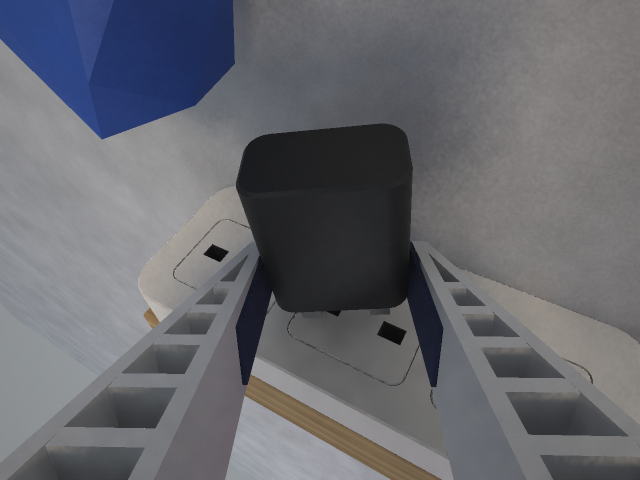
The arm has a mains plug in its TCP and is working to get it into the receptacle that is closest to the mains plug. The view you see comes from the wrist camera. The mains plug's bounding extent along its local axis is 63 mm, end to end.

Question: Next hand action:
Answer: Swing the mains plug's back end 6° right and 2° towards the camera, pivoting on its tip. Turn it 27° clockwise, as seen from its back end. Move the mains plug 5 mm right and 1 mm towards the camera. Then push it straight in.
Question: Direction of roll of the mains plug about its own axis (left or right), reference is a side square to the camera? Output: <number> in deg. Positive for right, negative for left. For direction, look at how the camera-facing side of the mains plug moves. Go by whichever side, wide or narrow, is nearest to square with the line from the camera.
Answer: -7
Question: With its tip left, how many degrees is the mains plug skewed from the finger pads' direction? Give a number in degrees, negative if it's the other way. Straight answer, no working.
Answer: -5
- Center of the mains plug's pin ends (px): (346, 311)
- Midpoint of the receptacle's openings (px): (360, 318)
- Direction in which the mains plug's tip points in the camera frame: [0.13, 0.67, 0.73]
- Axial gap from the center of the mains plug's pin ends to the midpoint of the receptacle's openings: 2 mm
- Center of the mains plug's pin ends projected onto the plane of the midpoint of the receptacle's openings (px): (345, 314)
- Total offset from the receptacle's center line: 5 mm
